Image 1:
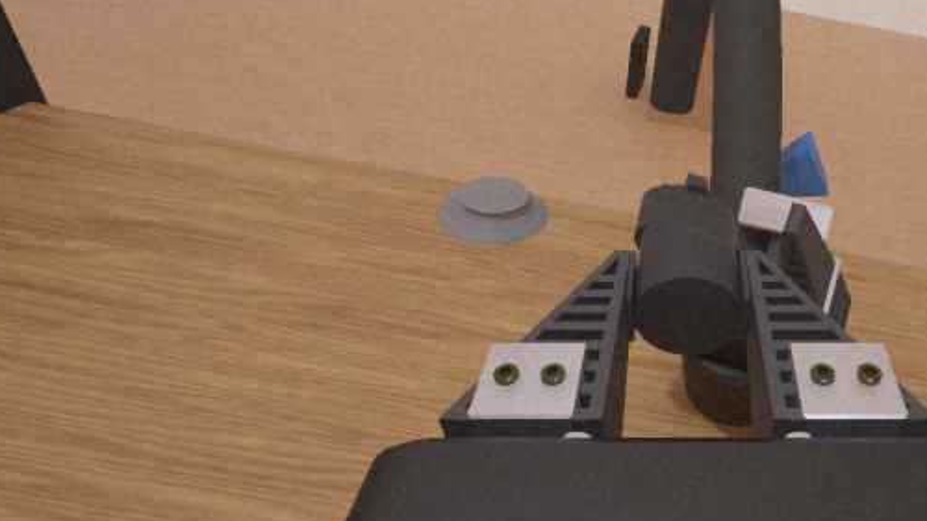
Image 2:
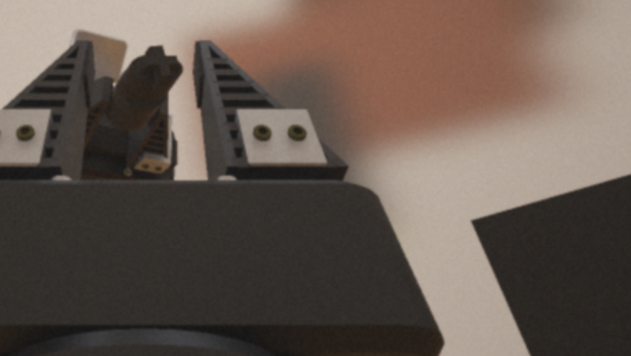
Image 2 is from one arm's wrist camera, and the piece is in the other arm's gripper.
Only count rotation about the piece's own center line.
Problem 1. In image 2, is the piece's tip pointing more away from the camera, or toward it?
toward

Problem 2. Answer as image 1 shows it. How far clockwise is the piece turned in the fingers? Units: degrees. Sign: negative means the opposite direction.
17

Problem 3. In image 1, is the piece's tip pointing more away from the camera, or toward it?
away
